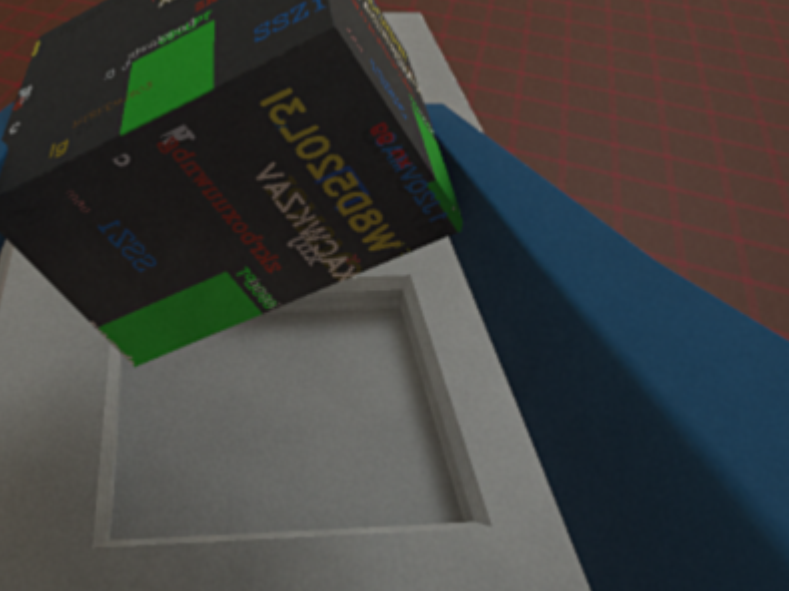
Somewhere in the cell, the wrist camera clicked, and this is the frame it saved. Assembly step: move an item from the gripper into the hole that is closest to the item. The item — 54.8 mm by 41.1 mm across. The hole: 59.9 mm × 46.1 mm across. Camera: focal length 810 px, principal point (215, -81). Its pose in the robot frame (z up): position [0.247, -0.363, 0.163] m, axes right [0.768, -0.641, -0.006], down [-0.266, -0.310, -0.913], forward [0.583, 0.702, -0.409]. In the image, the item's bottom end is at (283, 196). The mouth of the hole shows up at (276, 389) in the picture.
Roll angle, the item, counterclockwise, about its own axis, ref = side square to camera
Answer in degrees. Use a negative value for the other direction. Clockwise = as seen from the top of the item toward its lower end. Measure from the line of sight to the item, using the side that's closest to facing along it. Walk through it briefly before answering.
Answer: Across its lower end, its midline runs from (146, 258) to (433, 128)
Square to the camera, that would run from (152, 307) to (406, 91)
So it's rolled about 23° clockwise
Answer: -23

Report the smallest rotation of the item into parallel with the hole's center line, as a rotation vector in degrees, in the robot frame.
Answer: [20, 25, 0]

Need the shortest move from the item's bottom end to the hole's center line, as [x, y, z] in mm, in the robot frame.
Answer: [-1.1, -1.1, 0.0]

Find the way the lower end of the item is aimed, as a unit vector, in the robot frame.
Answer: [0.41, -0.32, -0.85]

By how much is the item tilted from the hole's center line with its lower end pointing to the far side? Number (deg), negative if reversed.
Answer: 5

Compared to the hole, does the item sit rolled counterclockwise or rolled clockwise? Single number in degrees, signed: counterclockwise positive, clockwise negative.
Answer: -3

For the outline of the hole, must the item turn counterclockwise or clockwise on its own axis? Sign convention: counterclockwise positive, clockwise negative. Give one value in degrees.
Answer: 3

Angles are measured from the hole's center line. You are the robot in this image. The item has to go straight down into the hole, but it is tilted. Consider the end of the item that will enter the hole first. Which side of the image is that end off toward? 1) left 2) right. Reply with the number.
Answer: 2

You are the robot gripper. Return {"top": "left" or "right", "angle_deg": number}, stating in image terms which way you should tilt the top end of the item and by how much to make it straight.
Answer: {"top": "right", "angle_deg": 31}

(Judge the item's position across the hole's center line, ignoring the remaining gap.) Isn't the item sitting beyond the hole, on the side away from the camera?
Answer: Yes

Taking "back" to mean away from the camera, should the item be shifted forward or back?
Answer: forward

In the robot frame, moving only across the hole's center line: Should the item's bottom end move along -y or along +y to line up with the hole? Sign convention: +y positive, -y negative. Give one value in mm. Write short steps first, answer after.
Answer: Move right ≈ 0.1 mm, along [0.70, -0.72, 0.00]
Move to the far side ≈ -1.6 mm, along [0.72, 0.70, 0.00]
y: 0.1 × -0.72 + -1.6 × 0.7 = -1.2 mm
Answer: -1.2

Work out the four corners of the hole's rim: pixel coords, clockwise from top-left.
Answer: (123, 293), (403, 282), (475, 514), (106, 533)

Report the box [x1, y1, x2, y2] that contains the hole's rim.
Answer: [106, 282, 475, 533]

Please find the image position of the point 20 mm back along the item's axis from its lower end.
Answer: (219, 114)

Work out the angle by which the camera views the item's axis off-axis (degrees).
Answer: 51

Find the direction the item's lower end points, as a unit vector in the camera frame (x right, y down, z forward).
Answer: [0.53, 0.77, 0.36]

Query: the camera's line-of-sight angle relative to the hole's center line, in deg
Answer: 36

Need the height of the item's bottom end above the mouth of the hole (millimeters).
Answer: 45.3

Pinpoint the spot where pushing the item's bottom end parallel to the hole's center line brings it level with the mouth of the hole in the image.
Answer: (276, 381)
